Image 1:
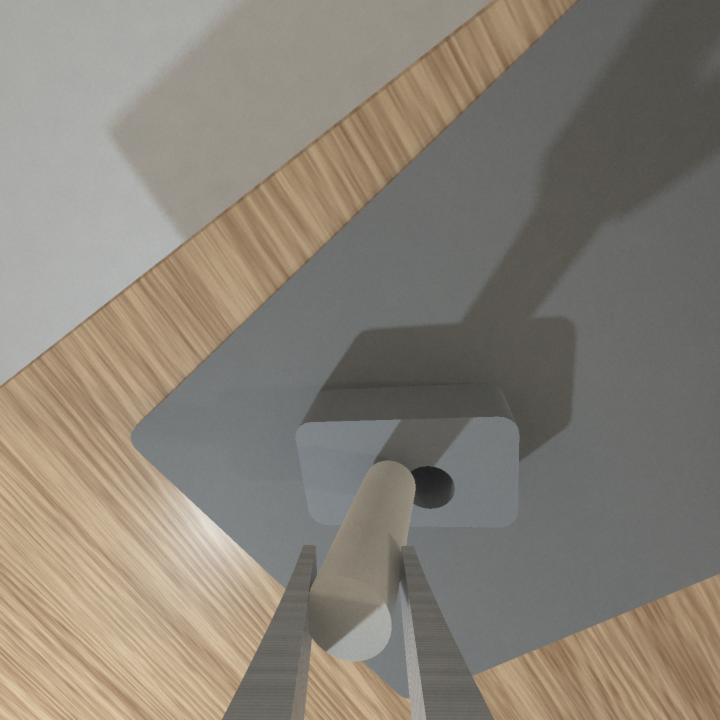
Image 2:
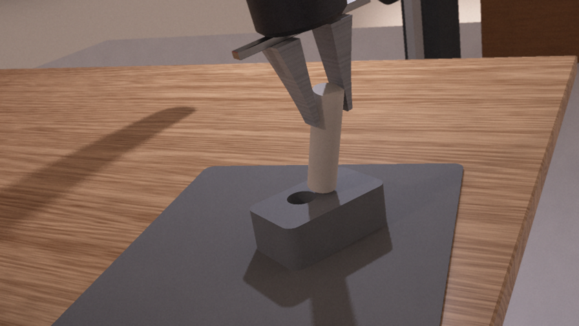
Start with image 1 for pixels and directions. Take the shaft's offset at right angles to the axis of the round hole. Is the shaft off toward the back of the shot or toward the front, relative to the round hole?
Toward the front

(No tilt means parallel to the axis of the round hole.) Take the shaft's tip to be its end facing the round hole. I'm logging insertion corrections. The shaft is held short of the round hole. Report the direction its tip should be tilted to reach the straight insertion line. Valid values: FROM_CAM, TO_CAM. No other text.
TO_CAM

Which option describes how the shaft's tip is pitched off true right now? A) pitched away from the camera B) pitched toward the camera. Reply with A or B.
A

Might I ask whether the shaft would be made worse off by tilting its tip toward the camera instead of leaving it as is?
No

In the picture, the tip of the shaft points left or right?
right

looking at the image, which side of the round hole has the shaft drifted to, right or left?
left
